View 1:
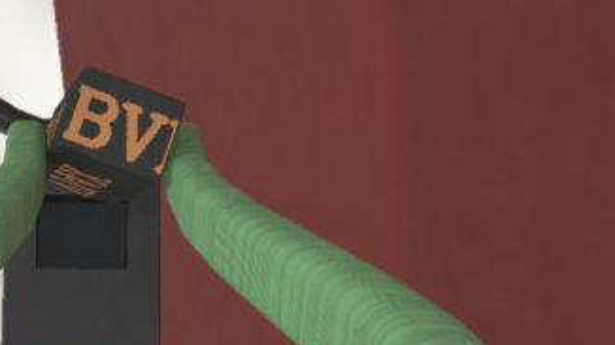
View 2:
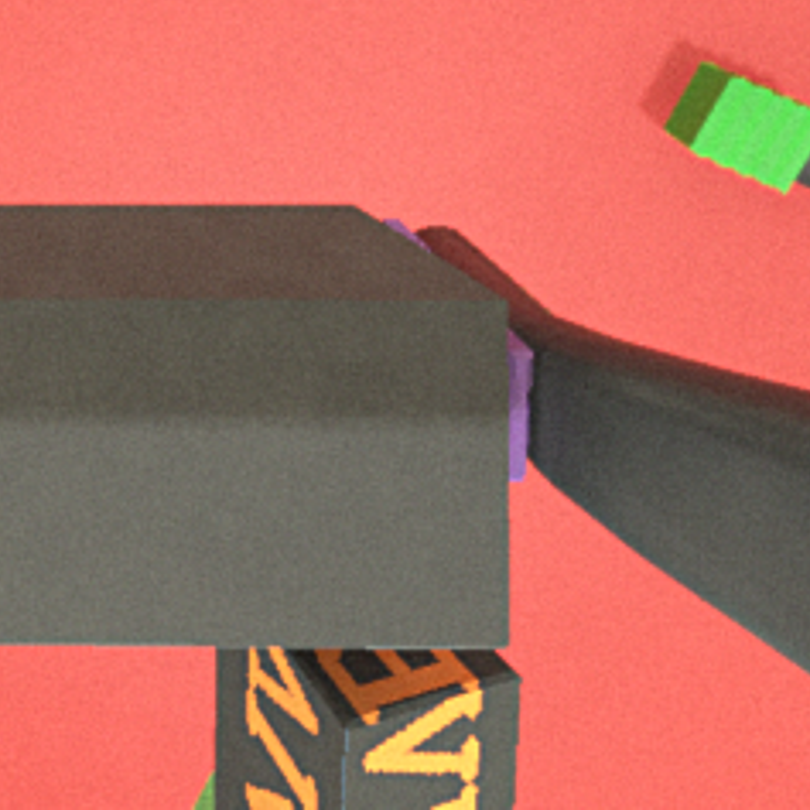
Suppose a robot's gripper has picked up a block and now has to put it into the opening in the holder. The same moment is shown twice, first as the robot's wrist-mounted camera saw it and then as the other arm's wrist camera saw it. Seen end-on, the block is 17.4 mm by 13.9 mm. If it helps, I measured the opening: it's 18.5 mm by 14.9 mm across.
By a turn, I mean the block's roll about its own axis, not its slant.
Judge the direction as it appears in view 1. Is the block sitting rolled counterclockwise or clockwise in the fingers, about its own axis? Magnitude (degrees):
Clockwise, 19°
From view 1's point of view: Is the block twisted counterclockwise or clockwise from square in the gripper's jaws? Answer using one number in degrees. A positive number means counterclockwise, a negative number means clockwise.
-19
